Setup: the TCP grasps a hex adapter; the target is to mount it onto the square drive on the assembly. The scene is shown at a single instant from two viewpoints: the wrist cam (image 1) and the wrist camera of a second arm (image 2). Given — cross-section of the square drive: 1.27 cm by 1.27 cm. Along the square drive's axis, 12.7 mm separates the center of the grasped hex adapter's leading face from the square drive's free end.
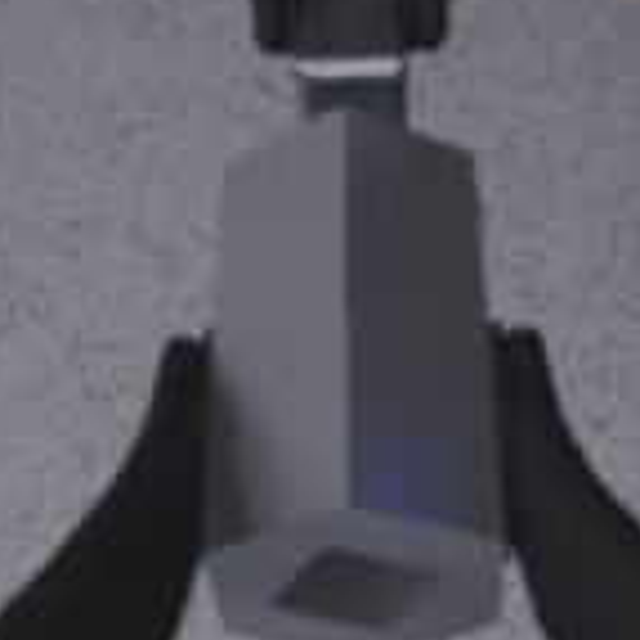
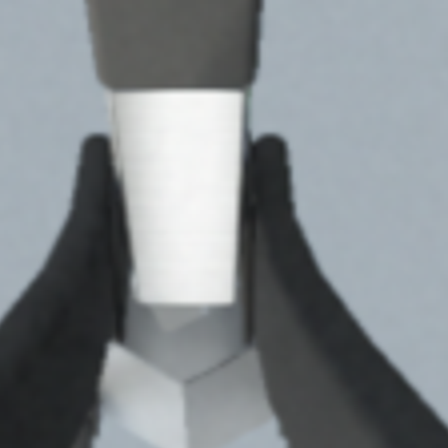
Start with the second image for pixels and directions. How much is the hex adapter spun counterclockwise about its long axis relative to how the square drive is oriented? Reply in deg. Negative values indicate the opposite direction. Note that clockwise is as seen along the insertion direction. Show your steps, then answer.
Across its leading end, its midline runs from (86, 321) to (283, 220)
Matched to the square drive, that would run from (74, 270) to (297, 270)
So it's rolled about 29° clockwise
=> -29

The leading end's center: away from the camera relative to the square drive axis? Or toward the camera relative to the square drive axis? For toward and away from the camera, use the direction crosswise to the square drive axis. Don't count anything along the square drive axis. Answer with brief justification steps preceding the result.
The second image: leading end at (186, 270), square drive at (186, 255)
The first image: leading end at (351, 204), square drive at (352, 107)
Let g be the gap along the axis, d the offset away from the second image's camera, and s the offset to the right in the second image
s ≈ -0.1 mm
In the second image it looks 1.9 mm out along the axis: 0.35 g - 0.94 d = 1.9
In the first image it looks 10.9 mm out along the axis: 0.7 g + 0.72 d + 0.02 s = 10.9
Solving: g = 12.8 mm, d = 2.7 mm
=> away

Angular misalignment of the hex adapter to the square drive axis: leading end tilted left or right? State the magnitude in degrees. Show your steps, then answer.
Leading end at (186, 270)
30 mm back along its center line: (188, 338)
If it were straight, that would be at (188, 338)
The difference has a component of 0.0 px right
At about 6.52 px/mm, that's 0.0 / 6.52 = 0.0 mm
Its rear end leans asin(0.0 / 30) = 0° that way
=> 0°

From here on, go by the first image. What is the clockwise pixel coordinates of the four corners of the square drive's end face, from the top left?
(304, 75), (397, 72), (398, 138), (308, 140)

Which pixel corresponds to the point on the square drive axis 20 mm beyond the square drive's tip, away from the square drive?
(354, 237)

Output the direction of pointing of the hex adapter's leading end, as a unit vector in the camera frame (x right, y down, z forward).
[-0.03, -0.82, 0.57]

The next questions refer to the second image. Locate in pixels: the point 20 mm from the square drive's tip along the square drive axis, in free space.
(188, 307)

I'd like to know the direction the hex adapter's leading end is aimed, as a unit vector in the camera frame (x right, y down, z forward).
[0.00, -0.38, -0.93]

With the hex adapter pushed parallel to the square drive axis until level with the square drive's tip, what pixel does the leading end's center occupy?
(184, 234)

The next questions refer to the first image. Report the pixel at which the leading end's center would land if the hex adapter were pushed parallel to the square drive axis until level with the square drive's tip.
(350, 124)

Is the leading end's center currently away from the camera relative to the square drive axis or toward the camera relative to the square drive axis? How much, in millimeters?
2.8 mm away

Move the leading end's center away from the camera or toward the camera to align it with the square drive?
toward
